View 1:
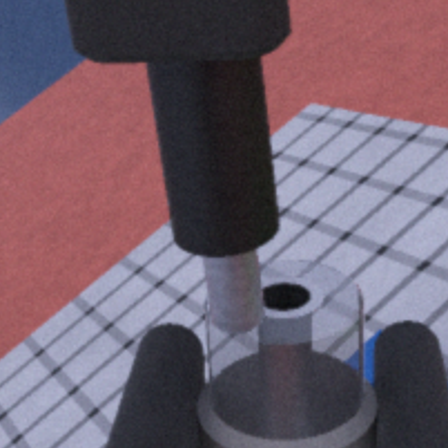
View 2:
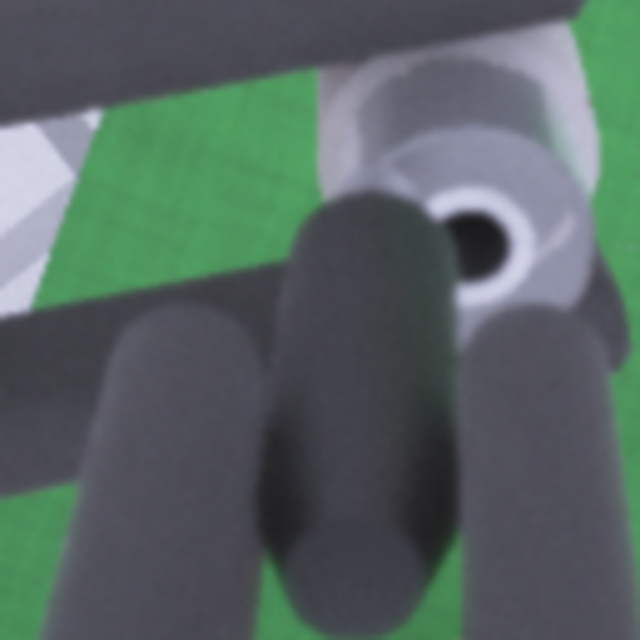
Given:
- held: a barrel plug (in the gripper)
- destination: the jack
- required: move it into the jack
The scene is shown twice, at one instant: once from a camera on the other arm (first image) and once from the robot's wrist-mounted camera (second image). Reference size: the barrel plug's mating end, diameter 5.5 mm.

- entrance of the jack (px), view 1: (283,296)
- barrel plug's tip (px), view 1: (239,323)
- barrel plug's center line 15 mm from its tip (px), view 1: (221,192)
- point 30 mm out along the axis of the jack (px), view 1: (275,24)
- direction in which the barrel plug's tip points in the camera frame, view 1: [0.09, 0.90, 0.43]
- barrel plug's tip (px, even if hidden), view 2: (375,200)
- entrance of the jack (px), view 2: (469,246)
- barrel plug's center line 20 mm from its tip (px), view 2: (368,332)
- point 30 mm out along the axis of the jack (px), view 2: (499,493)
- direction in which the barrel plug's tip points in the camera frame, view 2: [0.00, -0.27, 0.96]
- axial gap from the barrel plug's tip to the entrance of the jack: 0 mm
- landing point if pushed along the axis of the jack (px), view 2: (375,198)
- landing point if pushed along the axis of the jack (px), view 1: (239,325)
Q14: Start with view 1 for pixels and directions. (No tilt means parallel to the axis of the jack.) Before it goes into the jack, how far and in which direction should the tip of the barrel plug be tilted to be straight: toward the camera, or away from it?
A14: 2° toward the camera
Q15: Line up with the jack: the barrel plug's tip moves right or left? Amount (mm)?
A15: 5 mm right
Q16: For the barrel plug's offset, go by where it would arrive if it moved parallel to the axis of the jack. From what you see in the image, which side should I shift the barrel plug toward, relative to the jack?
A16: The right
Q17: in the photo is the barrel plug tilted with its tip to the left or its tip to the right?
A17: right
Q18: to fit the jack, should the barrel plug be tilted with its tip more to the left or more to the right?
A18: left
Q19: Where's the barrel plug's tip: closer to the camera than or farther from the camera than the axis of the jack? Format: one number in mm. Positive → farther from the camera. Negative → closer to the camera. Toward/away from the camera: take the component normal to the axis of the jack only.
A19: -5
